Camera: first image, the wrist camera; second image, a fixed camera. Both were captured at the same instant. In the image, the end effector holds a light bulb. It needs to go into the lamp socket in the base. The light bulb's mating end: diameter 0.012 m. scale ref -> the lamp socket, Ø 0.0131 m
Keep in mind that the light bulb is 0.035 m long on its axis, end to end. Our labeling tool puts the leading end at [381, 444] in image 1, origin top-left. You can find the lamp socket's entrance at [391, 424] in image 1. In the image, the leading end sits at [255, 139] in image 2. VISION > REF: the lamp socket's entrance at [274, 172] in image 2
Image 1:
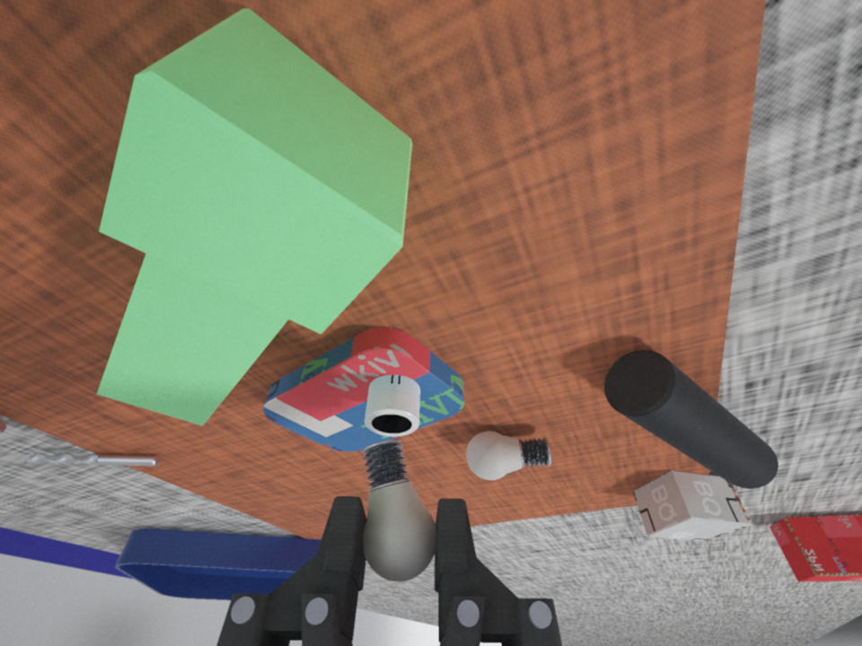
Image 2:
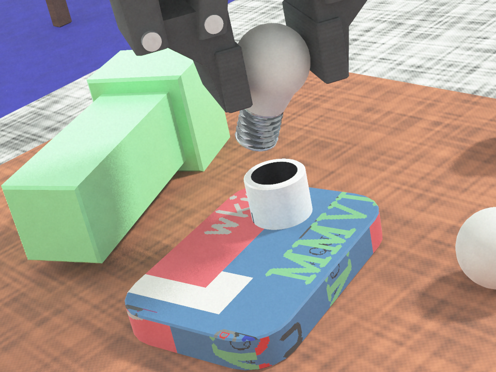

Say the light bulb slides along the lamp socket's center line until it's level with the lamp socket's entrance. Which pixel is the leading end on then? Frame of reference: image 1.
[384, 416]

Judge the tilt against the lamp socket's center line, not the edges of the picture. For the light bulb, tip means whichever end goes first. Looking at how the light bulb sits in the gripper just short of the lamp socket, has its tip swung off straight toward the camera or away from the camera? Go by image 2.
Its tip has swung 13° away from the camera.

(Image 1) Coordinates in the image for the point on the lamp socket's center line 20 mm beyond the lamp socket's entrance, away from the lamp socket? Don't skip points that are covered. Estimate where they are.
[386, 488]

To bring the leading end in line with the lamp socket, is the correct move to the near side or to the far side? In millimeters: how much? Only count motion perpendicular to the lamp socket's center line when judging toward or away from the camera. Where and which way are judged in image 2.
4.1 mm to the near side

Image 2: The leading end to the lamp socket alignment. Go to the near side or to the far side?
near side

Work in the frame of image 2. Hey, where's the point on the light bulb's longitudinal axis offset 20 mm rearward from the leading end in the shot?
[268, 78]

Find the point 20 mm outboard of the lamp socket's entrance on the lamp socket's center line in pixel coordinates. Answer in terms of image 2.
[261, 107]

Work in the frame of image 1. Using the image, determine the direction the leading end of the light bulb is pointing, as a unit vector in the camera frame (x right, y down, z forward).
[-0.25, -0.87, 0.42]

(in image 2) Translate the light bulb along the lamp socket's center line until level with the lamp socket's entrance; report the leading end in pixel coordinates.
[261, 168]

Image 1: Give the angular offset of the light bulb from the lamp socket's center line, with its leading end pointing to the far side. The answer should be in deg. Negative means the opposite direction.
-15
